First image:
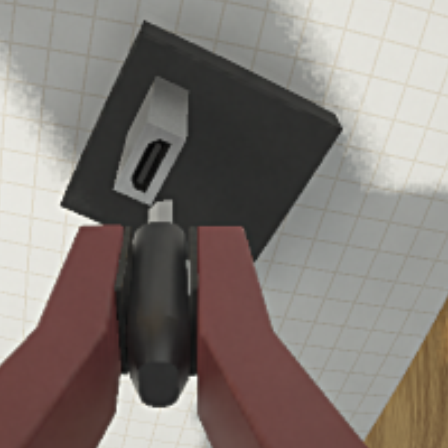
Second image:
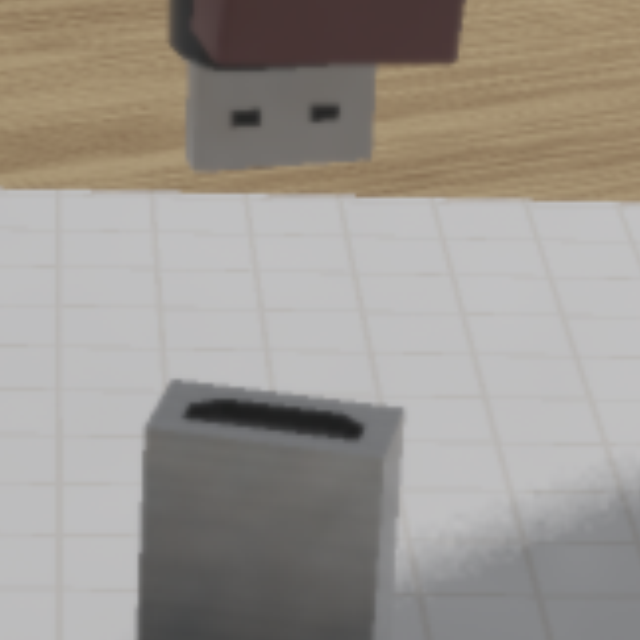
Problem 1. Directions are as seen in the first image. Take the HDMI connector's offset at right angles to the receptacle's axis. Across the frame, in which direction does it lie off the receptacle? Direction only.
right
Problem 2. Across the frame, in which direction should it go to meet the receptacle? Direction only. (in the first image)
left
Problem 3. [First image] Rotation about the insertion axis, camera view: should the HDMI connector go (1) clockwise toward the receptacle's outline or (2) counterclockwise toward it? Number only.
1
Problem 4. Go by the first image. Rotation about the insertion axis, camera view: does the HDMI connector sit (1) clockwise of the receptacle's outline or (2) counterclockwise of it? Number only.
2
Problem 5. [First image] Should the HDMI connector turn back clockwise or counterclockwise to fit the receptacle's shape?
clockwise
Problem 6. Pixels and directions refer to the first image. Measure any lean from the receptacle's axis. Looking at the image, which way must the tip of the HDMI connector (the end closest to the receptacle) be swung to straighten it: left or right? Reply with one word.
right
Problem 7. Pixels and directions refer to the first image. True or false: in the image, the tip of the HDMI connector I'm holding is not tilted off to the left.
False
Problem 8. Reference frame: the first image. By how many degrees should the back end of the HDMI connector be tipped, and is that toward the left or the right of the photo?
2.8°, toward the left.
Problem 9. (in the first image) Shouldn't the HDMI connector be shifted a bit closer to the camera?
Yes
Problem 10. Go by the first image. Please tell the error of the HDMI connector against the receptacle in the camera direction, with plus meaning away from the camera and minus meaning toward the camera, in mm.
+1.7 mm
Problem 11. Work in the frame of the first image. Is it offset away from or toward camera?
Away
